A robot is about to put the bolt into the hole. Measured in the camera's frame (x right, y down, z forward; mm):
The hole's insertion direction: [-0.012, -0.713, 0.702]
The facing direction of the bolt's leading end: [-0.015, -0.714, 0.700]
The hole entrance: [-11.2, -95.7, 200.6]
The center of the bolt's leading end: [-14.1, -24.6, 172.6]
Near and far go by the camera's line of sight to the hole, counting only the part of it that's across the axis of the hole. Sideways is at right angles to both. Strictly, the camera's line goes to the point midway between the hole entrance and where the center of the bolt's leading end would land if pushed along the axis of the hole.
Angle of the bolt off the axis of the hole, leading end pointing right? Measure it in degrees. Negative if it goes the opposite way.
0

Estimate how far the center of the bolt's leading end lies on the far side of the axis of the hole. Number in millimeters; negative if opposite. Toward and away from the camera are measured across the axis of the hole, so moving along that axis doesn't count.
30

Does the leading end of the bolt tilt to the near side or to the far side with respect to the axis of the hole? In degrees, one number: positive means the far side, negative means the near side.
0
